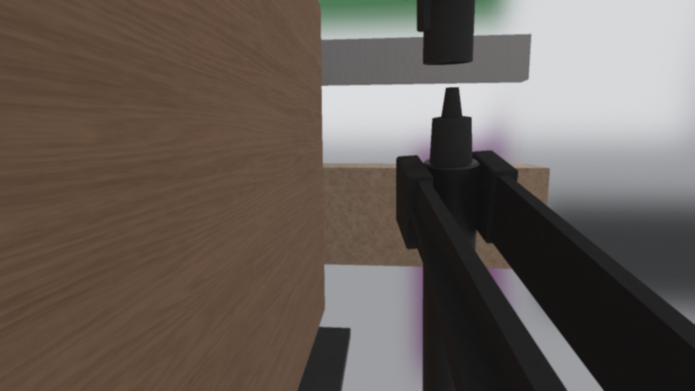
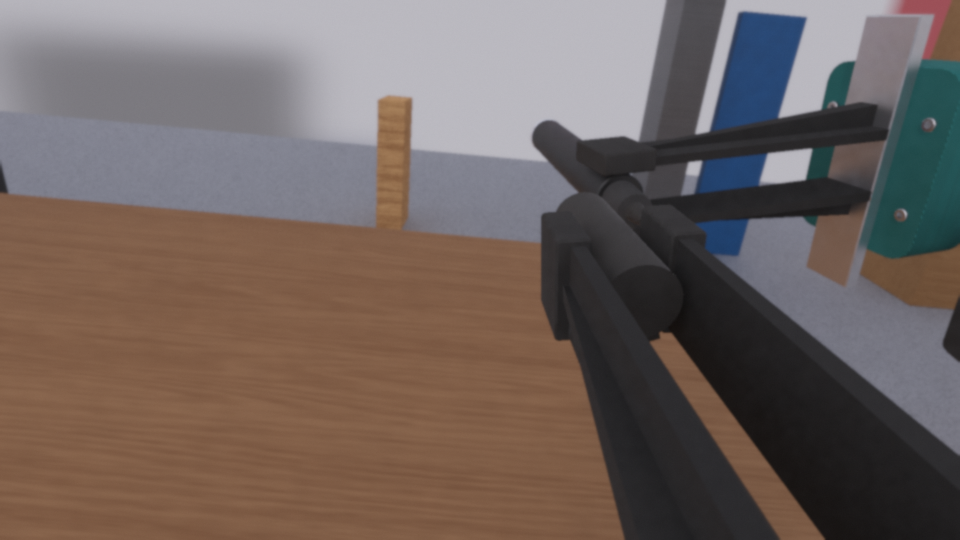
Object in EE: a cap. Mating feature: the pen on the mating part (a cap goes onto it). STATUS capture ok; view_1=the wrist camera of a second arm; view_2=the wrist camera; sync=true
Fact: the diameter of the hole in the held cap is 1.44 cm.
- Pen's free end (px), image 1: (452, 87)
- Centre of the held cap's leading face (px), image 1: (447, 63)
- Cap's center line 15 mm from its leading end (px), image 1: (448, 16)
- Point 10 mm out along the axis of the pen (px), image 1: (453, 51)
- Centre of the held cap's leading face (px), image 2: (582, 220)
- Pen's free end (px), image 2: (645, 221)
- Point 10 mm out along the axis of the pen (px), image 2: (659, 233)
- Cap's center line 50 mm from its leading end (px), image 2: (639, 299)
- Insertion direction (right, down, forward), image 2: [-0.12, -0.42, 0.90]
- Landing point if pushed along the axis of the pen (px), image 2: (575, 212)
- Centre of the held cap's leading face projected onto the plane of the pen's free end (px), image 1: (447, 84)
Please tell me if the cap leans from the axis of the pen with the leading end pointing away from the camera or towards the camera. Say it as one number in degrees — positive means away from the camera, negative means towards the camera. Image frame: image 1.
-4
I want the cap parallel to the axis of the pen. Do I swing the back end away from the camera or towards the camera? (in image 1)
Towards
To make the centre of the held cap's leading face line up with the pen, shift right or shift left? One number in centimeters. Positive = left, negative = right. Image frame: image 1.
-0.17
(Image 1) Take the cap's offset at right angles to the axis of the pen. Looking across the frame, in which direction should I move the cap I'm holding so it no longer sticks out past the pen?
To the right.
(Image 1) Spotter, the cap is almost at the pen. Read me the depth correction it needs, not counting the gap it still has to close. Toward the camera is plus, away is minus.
+22.9 mm
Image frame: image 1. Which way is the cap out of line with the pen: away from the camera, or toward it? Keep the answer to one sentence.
It is out of line away from the camera.
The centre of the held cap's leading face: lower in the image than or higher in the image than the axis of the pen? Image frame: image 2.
Higher
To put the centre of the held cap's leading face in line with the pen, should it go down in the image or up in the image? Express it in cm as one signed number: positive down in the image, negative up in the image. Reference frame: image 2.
0.40
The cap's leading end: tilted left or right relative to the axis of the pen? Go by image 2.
Right
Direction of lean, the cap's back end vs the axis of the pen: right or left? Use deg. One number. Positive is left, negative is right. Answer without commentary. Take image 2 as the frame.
3
